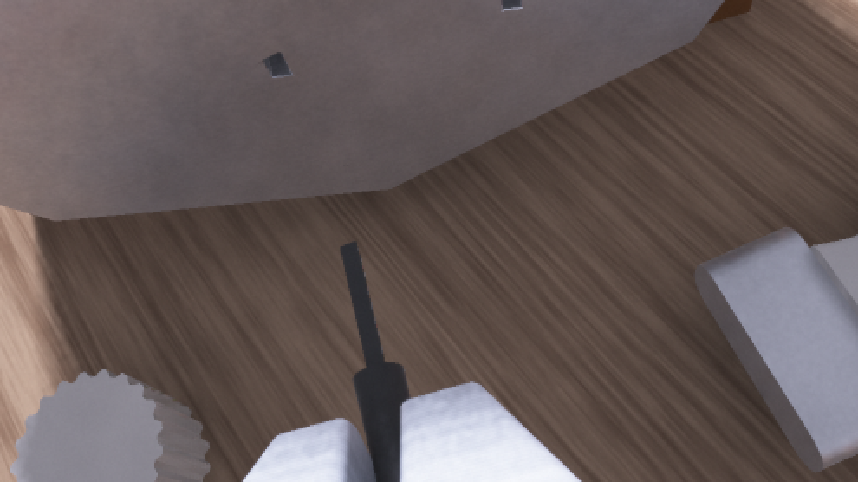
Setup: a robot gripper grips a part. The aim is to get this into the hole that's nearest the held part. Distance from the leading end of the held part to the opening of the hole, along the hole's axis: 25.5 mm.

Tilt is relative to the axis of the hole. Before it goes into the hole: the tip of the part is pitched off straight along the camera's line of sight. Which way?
Away from the lens

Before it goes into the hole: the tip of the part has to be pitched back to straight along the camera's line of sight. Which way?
Toward the lens

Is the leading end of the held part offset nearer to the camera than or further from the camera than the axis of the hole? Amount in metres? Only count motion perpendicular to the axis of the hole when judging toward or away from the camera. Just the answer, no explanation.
nearer, 0.0017 m

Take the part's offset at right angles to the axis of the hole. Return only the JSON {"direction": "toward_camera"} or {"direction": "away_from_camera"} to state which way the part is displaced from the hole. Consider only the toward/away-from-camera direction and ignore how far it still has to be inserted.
{"direction": "toward_camera"}

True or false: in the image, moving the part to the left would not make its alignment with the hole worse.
True

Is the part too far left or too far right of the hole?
right

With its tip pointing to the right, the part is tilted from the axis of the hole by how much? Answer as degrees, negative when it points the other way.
-1

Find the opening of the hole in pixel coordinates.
(277, 66)

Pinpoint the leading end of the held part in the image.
(350, 251)

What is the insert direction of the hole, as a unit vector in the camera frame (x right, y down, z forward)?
[-0.19, -0.83, 0.53]

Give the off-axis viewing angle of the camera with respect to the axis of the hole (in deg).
55 degrees

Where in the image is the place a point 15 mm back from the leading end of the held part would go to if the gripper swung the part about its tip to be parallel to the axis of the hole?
(379, 399)

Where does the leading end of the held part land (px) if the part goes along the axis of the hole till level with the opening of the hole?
(310, 51)
